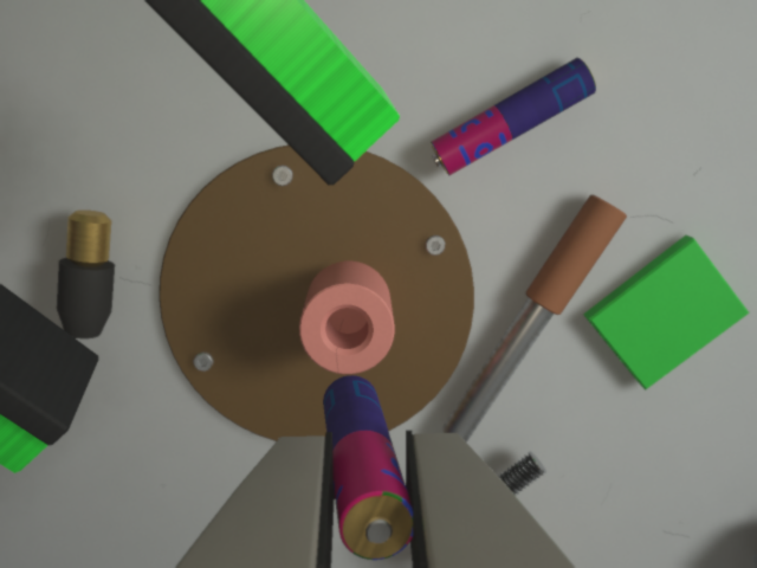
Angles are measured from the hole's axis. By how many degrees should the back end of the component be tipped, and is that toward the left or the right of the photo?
6°, toward the left.
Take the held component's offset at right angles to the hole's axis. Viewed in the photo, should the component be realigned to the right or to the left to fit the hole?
Left
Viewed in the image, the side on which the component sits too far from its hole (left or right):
Right
